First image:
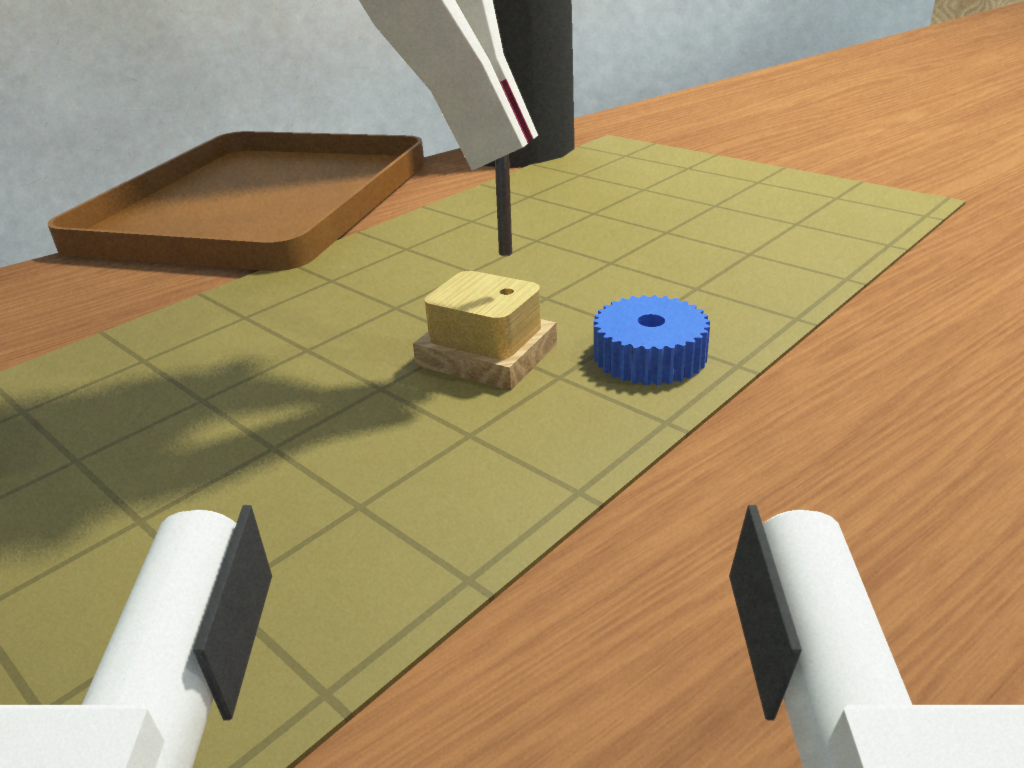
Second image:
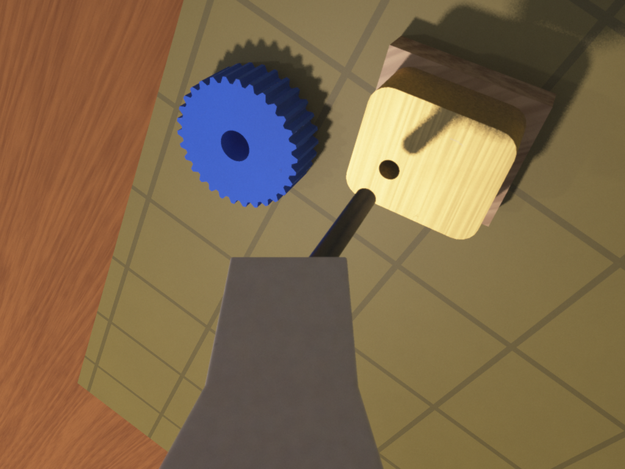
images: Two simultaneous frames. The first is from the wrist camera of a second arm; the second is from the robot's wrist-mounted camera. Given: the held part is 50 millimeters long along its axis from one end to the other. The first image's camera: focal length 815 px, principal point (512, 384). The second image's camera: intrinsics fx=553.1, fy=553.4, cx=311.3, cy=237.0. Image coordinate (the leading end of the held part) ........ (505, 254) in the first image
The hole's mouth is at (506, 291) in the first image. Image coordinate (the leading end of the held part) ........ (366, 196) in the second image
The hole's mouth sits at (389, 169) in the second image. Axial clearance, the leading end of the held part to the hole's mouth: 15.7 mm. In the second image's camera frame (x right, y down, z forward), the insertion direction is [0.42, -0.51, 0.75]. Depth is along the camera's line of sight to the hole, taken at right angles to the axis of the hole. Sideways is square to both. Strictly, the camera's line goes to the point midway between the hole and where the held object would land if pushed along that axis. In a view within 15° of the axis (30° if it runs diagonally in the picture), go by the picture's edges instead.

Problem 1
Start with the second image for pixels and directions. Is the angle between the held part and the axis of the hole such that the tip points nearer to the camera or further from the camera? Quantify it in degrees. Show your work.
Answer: Tip at (366, 196)
20 mm back along its center line: (334, 242)
If it were straight, that would be at (334, 238)
The difference has a component of 3.5 px further from the camera
At about 3.51 px/mm, that's 3.5 / 3.51 = 1.0 mm
Its back end leans asin(1.0 / 20) = 3° that way, so its tip points nearer to the camera
=> nearer, 3°
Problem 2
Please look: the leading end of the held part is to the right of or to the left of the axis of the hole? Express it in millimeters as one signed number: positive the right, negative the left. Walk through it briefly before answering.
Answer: Tip at (366, 196), hole at (389, 169)
Gap along the axis ≈ 15.7 mm
Pushed straight in, it lands at (387, 169)
Its miss has a component of 1.8 px to the left
Scale that way ≈ 3.78 px/mm
Offset = 1.8 / 3.78 = 0.5 mm
=> -0.5
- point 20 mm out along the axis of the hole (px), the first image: (503, 244)
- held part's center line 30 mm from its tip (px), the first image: (502, 176)
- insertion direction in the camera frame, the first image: [0.05, 0.84, 0.53]
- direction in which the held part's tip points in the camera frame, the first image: [0.03, 0.87, 0.49]
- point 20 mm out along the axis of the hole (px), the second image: (362, 205)
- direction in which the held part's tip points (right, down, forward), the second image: [0.42, -0.56, 0.72]
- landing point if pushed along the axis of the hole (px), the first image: (507, 291)
